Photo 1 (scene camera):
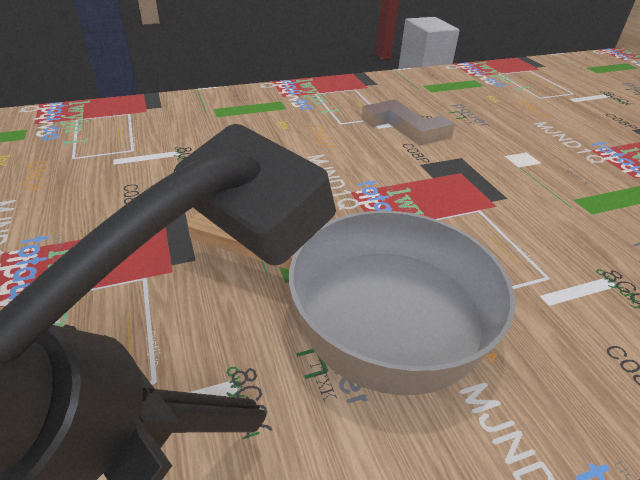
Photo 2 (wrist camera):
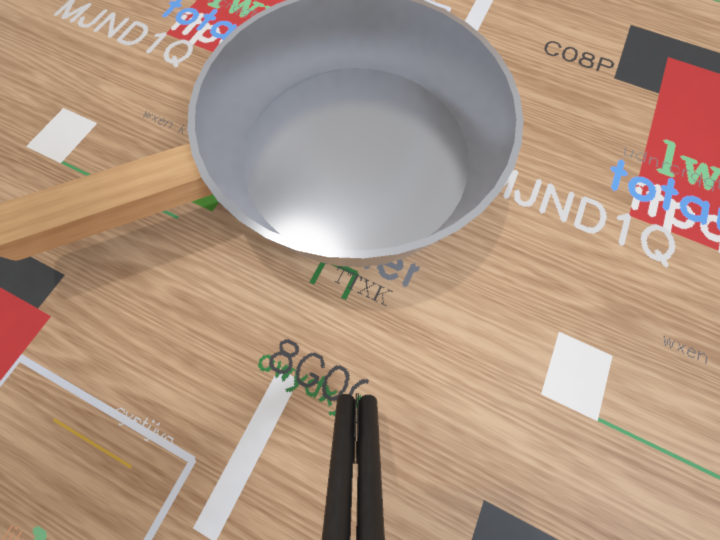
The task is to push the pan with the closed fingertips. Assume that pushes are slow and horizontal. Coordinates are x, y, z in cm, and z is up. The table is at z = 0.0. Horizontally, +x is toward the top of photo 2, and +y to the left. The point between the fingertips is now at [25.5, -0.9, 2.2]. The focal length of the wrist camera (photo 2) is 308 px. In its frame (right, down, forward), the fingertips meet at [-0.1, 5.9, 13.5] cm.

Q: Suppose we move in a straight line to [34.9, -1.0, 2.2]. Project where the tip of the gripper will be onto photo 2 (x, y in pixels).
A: [358, 213]

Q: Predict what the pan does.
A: It slides along with almost no turn.
